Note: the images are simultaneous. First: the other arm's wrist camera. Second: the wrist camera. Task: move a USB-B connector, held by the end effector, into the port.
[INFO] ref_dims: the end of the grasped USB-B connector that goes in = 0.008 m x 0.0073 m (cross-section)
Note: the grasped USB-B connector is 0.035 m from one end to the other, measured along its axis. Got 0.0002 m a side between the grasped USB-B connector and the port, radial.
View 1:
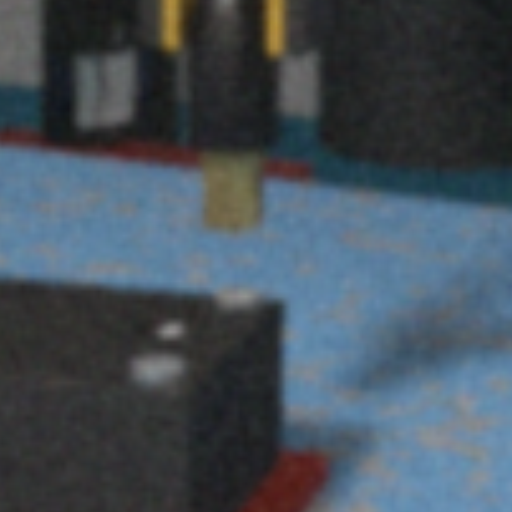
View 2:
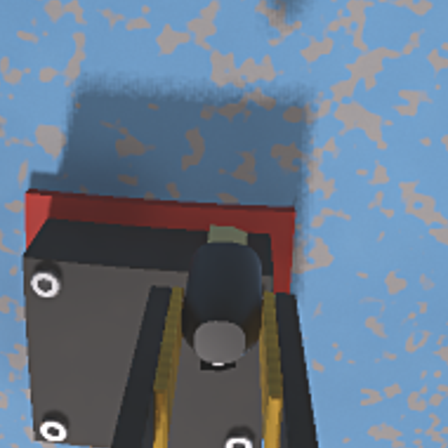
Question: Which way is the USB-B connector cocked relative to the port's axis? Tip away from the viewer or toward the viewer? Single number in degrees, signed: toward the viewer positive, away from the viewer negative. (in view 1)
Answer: -3

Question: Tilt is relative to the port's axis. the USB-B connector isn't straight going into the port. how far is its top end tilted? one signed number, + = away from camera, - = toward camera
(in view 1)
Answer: -3°

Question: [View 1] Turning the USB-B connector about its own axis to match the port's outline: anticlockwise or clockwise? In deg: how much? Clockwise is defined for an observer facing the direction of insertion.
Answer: 0 degrees

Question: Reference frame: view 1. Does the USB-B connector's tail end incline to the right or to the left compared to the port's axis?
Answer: Left

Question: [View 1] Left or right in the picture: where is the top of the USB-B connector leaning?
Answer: Left

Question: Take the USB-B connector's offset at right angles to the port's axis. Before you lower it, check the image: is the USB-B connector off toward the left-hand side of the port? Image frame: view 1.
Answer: No

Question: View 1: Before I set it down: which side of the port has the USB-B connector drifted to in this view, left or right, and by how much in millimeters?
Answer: Right, 8.8 millimeters

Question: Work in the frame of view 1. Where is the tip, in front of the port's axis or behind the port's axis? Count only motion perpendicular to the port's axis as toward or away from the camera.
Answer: Behind

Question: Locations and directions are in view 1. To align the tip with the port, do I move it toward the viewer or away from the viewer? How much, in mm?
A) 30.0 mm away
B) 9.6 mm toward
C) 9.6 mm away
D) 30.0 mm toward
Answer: D
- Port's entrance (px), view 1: (169, 326)
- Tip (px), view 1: (235, 225)
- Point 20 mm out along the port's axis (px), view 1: (172, 178)
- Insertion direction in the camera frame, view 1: [-0.02, 0.98, 0.19]
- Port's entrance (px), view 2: (218, 355)
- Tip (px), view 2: (227, 243)
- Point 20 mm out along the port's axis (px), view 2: (216, 405)
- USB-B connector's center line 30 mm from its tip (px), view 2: (221, 324)
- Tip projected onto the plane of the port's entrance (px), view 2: (228, 229)
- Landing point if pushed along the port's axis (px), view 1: (234, 277)

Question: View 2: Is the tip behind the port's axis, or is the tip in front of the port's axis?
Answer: In front
